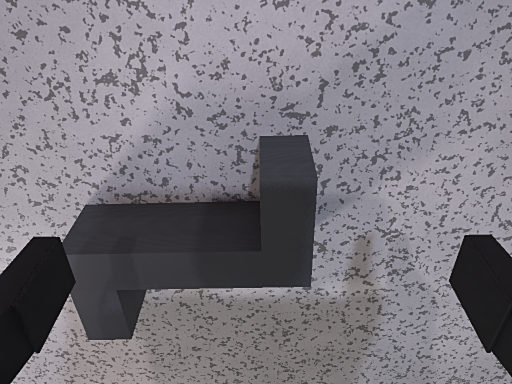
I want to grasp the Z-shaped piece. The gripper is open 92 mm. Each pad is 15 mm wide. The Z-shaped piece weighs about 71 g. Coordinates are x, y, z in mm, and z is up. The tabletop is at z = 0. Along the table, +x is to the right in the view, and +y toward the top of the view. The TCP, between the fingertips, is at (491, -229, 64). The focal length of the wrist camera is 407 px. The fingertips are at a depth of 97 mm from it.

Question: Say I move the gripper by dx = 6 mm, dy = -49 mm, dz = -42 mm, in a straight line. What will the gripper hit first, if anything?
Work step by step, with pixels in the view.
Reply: Path of the gripper's tip: (261, 259) to (274, 278)
Height above the table: 64 mm to 22 mm
After 52 mm, a finger hits the Z-shaped piece at (148, 288).
Answer: The Z-shaped piece

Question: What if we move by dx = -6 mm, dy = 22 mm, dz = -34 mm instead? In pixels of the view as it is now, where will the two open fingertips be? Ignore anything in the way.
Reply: (73, 116) and (405, 114)

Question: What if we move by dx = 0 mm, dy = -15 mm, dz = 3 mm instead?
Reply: (79, 311) and (444, 310)
